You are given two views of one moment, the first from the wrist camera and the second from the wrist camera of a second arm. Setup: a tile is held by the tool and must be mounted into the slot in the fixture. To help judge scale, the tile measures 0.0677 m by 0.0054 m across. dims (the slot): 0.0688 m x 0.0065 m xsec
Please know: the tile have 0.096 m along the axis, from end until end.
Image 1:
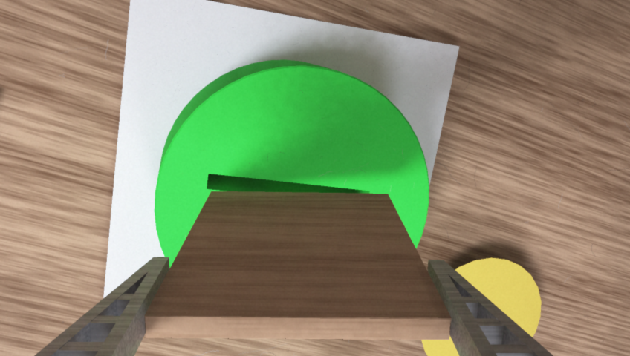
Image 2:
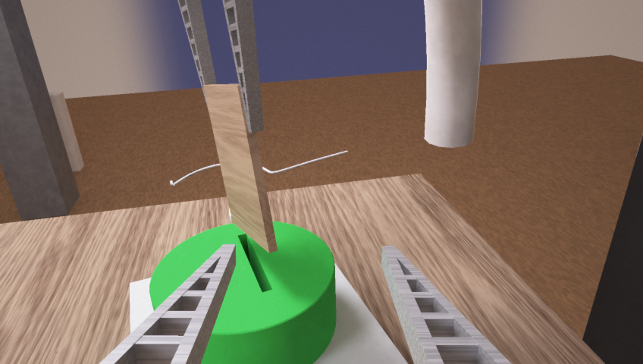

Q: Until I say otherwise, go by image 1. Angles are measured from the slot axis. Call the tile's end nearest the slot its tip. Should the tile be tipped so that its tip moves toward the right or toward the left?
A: Its tip should move toward the left.

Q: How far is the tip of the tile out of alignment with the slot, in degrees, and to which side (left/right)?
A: 11.0 degrees, right

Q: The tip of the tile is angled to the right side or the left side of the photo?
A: It is angled to the right side.

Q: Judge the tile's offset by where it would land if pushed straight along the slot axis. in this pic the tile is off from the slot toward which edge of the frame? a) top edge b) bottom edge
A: a

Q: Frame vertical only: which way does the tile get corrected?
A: Toward the bottom

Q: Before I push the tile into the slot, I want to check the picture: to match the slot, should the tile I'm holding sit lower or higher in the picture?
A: lower

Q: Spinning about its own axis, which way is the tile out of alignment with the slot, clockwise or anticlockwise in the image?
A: It's out anticlockwise.
